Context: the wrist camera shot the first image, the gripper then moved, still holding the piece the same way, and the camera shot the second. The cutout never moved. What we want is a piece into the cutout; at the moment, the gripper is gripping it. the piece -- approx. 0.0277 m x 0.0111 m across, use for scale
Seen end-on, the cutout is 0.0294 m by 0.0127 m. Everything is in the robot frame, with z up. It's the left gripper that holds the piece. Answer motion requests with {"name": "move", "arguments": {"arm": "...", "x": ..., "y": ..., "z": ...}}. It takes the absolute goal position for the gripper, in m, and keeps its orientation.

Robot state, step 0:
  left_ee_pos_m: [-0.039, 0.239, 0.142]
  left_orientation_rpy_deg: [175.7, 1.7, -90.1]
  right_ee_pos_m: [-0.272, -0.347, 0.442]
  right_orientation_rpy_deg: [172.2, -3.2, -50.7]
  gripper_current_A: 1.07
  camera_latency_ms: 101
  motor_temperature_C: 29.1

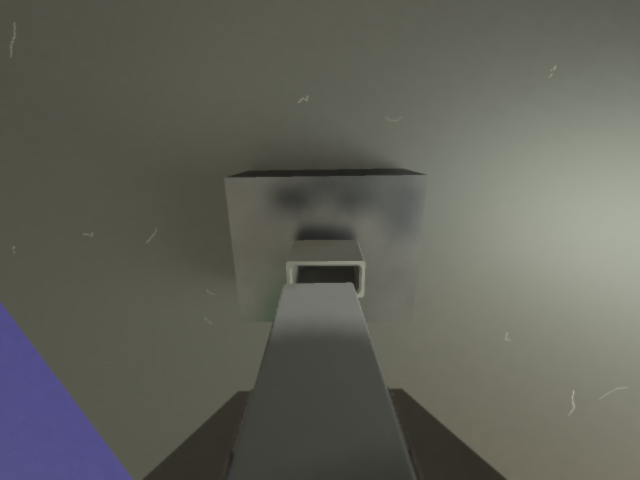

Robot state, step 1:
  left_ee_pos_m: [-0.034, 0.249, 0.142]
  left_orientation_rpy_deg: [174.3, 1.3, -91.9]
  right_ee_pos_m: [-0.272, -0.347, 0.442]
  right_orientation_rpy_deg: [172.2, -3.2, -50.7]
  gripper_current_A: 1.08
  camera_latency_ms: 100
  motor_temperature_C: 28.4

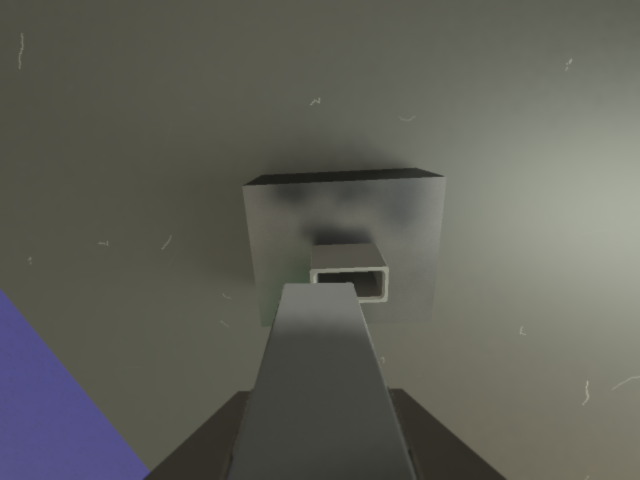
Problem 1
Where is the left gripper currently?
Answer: [-0.034, 0.249, 0.142]
